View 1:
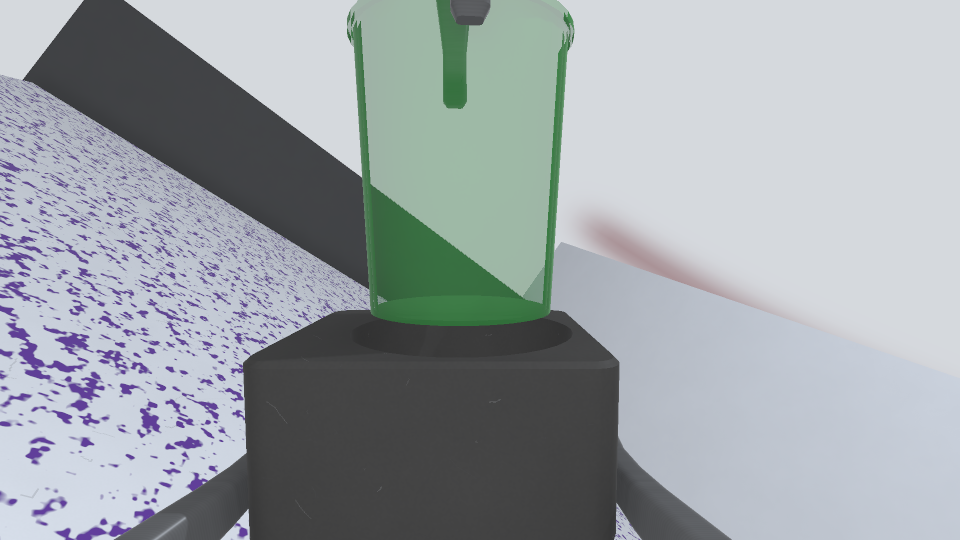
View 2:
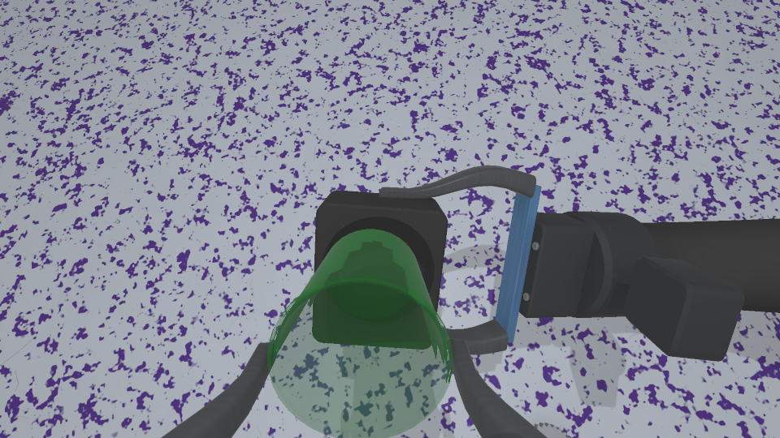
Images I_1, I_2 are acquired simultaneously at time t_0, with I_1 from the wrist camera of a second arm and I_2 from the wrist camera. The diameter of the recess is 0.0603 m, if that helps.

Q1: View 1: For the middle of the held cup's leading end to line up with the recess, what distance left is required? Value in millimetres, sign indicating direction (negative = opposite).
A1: -0.3
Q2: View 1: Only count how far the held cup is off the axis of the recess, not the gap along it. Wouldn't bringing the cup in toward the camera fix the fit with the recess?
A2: Yes
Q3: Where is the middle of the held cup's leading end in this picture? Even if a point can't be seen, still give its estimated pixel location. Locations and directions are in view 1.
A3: (461, 309)
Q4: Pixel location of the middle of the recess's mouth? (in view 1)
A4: (462, 329)
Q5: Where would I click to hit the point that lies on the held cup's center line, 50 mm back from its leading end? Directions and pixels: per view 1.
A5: (461, 130)
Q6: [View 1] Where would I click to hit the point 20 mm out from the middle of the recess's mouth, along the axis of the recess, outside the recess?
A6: (462, 257)
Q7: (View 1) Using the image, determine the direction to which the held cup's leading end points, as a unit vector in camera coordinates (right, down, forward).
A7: [0.00, 1.00, 0.07]
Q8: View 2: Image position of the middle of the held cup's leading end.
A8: (371, 275)
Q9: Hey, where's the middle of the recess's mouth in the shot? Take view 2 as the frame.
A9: (378, 271)
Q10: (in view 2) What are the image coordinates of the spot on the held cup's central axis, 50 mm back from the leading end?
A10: (365, 324)
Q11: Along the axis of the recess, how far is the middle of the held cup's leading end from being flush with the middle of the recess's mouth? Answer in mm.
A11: 5.0 mm
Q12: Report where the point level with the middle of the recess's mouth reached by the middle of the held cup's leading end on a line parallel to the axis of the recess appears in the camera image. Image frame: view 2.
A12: (371, 271)
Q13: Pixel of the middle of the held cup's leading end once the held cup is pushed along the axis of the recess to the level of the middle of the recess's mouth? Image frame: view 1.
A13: (461, 326)
